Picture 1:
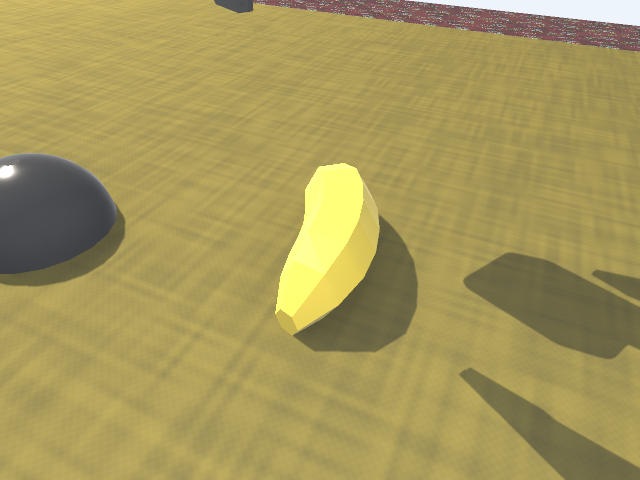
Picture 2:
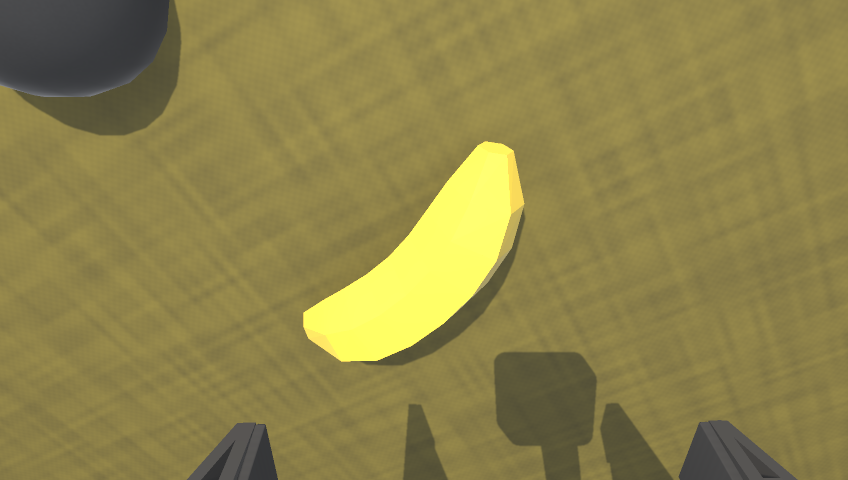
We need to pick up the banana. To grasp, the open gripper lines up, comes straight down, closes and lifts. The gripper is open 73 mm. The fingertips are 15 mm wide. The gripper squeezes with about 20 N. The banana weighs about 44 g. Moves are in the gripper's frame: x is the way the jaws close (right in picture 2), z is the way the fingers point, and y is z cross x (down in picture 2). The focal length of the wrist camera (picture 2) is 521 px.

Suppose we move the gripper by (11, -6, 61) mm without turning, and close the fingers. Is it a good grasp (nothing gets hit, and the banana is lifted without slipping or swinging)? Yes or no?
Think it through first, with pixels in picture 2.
Open fingertips: (363, 243) and (632, 242)
Their height above the table: 33 mm
Way in: clear.
Between the pads: nothing. They close 7 mm short of it.
Answer: No

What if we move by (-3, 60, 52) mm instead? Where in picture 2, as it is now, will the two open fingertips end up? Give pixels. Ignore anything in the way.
(331, 435) and (559, 434)

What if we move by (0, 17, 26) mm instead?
(310, 404) and (620, 402)

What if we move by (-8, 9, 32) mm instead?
(279, 359) and (586, 357)
